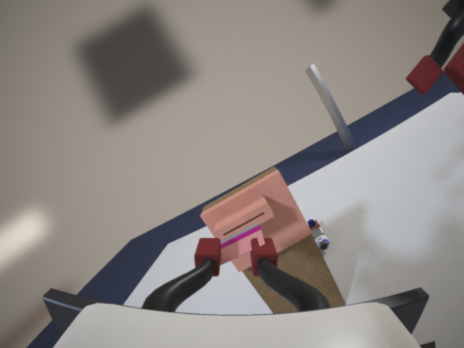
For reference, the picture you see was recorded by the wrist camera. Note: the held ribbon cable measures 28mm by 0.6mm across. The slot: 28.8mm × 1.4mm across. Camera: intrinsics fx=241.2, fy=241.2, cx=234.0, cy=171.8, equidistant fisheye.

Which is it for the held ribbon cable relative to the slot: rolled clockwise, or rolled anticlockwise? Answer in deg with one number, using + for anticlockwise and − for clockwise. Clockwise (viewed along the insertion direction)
-2
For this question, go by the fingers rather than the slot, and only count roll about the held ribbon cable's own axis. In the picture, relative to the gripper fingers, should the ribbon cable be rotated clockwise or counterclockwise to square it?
It should be rotated clockwise.
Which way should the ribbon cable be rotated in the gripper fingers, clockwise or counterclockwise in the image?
Clockwise
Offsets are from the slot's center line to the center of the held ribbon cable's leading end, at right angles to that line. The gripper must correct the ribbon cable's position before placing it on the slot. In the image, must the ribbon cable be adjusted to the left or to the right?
To the right
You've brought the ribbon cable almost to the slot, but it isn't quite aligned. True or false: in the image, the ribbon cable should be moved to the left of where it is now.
False
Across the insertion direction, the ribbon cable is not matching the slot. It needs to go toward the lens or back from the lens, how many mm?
Back from the lens, 2 mm.
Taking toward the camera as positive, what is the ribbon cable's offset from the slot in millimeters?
2 mm
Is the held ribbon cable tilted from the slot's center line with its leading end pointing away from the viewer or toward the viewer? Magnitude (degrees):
0°
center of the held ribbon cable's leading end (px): (236, 233)
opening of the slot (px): (243, 224)
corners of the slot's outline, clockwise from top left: (223, 234), (263, 212), (264, 214), (224, 236)
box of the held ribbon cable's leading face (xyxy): [214, 222, 258, 244]
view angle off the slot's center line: 22°
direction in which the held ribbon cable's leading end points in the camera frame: [-0.01, -0.18, 0.98]
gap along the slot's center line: 18 mm
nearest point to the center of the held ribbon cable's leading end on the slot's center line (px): (245, 236)
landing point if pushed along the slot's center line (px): (235, 221)
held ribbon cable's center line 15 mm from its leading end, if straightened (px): (236, 246)
